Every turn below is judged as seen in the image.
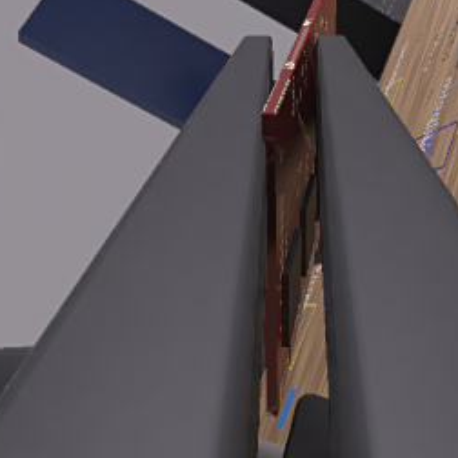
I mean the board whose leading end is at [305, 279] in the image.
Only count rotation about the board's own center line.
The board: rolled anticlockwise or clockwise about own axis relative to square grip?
Clockwise

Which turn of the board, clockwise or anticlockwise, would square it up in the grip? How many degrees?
Anticlockwise, 10°
